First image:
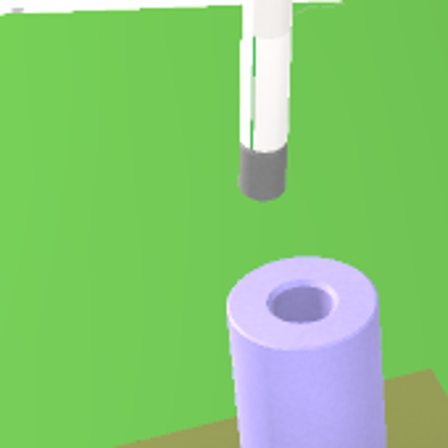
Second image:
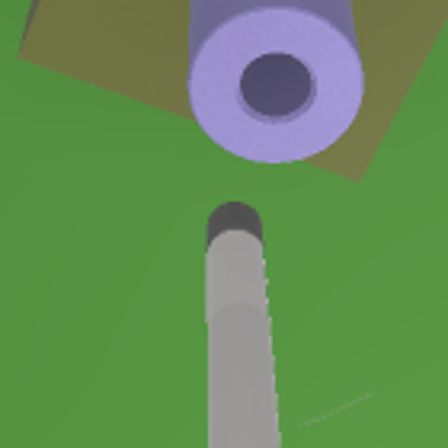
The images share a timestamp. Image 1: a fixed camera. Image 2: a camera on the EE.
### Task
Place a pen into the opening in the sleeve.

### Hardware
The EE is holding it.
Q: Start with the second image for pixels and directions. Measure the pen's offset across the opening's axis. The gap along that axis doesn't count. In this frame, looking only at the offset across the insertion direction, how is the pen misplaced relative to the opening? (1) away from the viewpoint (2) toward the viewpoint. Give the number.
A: 1
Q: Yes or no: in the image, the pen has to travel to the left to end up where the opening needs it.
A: No
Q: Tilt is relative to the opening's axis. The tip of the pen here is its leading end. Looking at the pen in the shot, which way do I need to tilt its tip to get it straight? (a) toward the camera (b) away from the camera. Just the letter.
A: a
